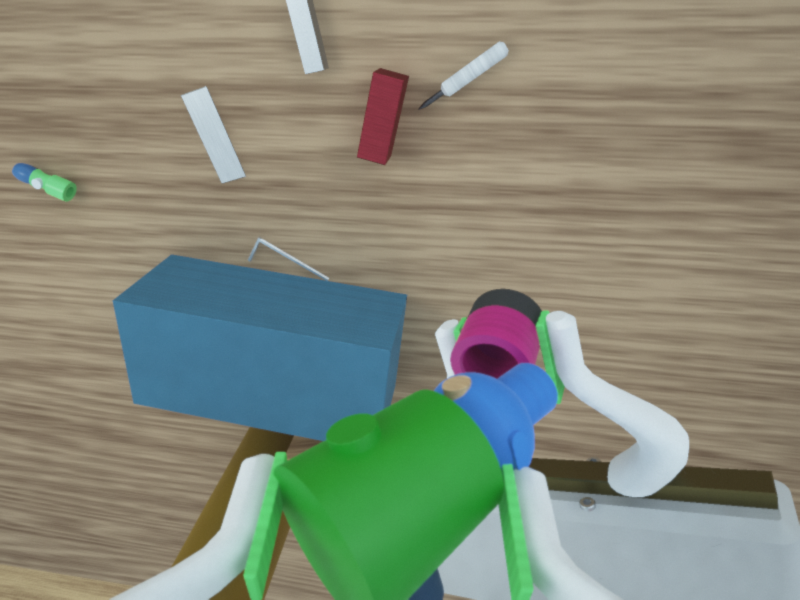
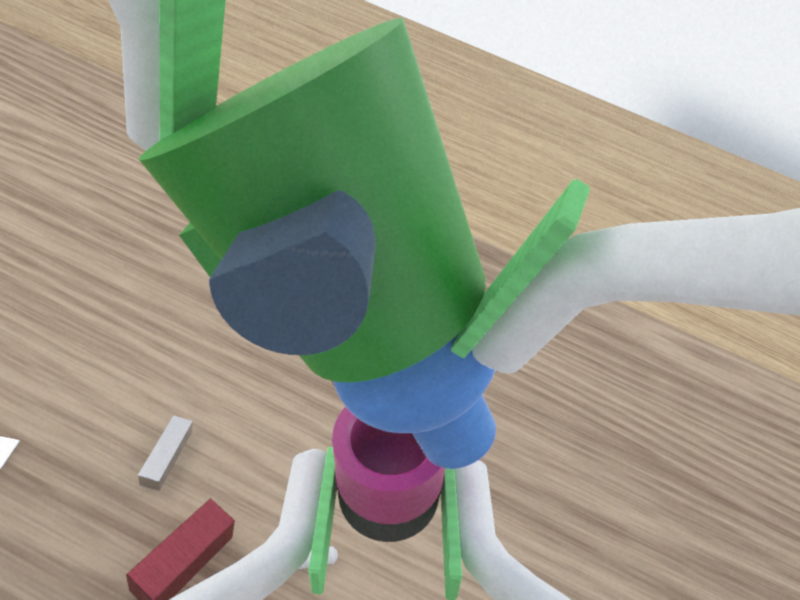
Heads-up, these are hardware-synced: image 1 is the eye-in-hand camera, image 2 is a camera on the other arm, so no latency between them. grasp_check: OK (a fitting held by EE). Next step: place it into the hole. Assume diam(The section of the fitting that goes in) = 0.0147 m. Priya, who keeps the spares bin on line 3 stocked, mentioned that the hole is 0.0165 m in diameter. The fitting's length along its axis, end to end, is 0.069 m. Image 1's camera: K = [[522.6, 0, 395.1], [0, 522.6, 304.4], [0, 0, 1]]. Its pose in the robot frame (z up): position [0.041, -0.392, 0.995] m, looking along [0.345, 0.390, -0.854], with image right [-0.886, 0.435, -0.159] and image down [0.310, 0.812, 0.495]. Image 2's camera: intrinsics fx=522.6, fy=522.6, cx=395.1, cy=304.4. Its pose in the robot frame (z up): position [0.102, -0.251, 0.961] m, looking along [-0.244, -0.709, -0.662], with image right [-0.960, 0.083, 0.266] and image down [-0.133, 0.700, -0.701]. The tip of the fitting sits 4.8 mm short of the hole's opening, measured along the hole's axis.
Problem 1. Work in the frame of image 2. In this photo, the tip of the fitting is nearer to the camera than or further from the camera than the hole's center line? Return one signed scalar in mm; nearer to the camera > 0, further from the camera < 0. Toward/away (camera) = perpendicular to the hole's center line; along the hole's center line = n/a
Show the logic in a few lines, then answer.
Image 2: tip at (460, 437), hole at (391, 435)
Image 1: tip at (535, 386), hole at (489, 368)
Let g be the gap along the axis, d the offset away from image 2's camera, and s the offset to the right in image 2
s ≈ 13.4 mm
In image 2 it looks 0.1 mm out along the axis: 0.52 g + 0.85 d - 0.1 s = 0.1
In image 1 it looks 0.4 mm out along the axis: 0.68 g - 0.67 d - 0.28 s = 0.4
Solving: g = 4.9 mm, d = -1.3 mm
=> 1.3

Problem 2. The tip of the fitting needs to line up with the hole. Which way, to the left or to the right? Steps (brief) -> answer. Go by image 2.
Tip at (460, 437), hole at (391, 435)
Gap along the axis ≈ 4.8 mm
Pushed straight in, it lands at (457, 450)
Its miss has a component of 67.6 px to the right
Scale that way ≈ 5.05 px/mm
Offset = 67.6 / 5.05 = 13.4 mm
=> left

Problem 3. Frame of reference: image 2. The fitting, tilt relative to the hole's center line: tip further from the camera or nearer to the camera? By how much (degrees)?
nearer, 8°

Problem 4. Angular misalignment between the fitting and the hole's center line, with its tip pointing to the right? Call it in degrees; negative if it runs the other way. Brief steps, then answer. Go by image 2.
Tip at (460, 437)
50 mm back along its center line: (338, 213)
If it were straight, that would be at (506, 221)
The difference has a component of 170.8 px to the left
At about 7.49 px/mm, that's 170.8 / 7.49 = 22.8 mm
Its tail end leans asin(22.8 / 50) = 27° that way, so its tip points to the right
=> 27

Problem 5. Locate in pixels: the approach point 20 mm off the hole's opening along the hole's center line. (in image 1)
(471, 418)

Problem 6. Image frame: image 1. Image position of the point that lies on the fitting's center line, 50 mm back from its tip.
(392, 493)

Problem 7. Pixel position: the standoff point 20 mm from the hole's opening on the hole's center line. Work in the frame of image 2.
(393, 373)

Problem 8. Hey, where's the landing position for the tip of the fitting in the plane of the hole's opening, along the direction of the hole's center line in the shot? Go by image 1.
(538, 374)

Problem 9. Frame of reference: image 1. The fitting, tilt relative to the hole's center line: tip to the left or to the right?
right

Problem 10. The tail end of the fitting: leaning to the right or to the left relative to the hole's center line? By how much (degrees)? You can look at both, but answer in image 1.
left, 28°

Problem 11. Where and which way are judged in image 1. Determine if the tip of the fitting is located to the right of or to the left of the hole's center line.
right

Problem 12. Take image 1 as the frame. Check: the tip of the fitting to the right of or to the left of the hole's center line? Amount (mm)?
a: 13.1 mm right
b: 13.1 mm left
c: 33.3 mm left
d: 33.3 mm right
a
